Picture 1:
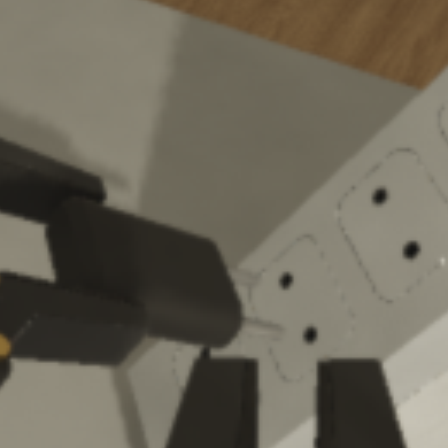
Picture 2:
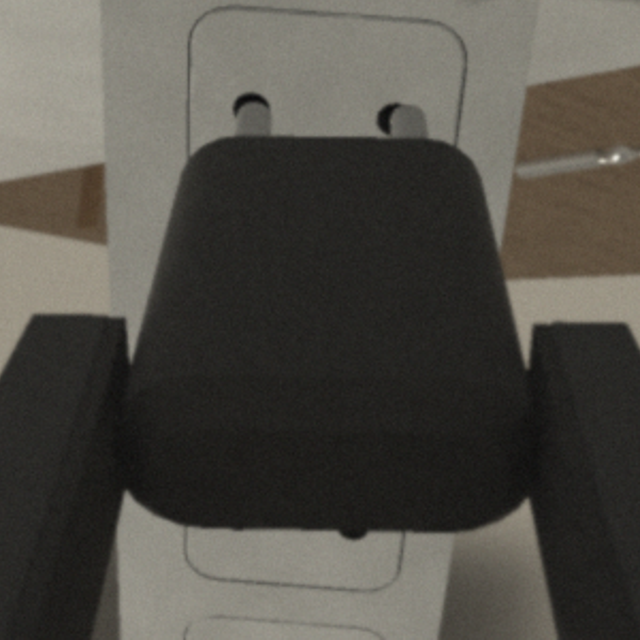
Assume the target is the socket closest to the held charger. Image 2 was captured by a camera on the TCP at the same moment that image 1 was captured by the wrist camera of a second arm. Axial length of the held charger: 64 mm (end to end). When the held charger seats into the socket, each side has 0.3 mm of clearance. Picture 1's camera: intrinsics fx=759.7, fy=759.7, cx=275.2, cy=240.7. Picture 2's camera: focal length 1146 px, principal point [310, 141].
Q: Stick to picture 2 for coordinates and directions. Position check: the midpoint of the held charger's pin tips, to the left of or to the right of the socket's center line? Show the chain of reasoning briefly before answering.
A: Tip at [331, 117], socket at [323, 114]
Gap along the axis ≈ 8.3 mm
Pushed straight in, it lands at [333, 89]
Its miss has a component of 8.2 px right
Scale that way ≈ 7.63 px/mm
Offset = 8.2 / 7.63 = 1.1 mm
Answer: right
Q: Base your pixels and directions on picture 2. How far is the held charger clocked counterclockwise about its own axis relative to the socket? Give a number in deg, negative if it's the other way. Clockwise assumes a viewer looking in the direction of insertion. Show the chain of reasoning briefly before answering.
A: Across its tip, its midline runs from [237, 116] to [425, 119]
Matched to the socket, that would run from [237, 112] to [424, 123]
So it's rolled about 3° counterclockwise
Answer: 3
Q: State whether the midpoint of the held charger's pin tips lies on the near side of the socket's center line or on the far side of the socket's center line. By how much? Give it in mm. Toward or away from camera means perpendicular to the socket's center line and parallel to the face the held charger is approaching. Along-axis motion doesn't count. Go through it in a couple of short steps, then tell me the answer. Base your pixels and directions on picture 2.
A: Picture 2: tip at [331, 117], socket at [323, 114]
Picture 1: tip at [267, 306], socket at [298, 307]
Let g be the gap along the axis, d the offset away from picture 2's camera, and s the offset to the right in picture 2
s ≈ 1.1 mm
In picture 2 it looks 0.3 mm out along the axis: 0.45 g + 0.89 d - 0.01 s = 0.3
In picture 1 it looks 8.1 mm out along the axis: 0.67 g - 0.51 d + 0.55 s = 8.1
Solving: g = 8.3 mm, d = -3.8 mm
Answer: 3.8 mm to the near side
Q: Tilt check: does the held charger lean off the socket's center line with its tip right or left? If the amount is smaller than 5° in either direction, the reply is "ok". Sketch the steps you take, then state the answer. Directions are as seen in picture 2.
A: Tip at [331, 117]
50 mm back along its center line: [328, 369]
If it were straight, that would be at [311, 382]
The difference has a component of 15.6 px right
At about 11.75 px/mm, that's 15.6 / 11.75 = 1.3 mm
Its back end leans asin(1.3 / 50) = 1° that way, so its tip points left
Answer: ok
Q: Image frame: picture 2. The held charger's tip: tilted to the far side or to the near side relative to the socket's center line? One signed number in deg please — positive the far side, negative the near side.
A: 2
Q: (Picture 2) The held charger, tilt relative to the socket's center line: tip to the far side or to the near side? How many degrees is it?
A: 2° to the far side
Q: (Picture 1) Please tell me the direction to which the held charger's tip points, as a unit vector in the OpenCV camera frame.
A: [0.70, 0.24, 0.68]
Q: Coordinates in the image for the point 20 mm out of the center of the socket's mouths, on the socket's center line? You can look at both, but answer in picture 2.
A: [316, 191]
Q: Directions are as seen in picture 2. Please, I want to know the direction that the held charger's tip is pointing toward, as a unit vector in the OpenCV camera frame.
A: [0.02, -0.44, 0.90]
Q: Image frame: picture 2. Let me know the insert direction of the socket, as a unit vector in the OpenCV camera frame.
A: [0.05, -0.47, 0.88]
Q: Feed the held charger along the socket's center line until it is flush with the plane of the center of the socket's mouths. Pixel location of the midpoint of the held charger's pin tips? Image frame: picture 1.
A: [287, 311]
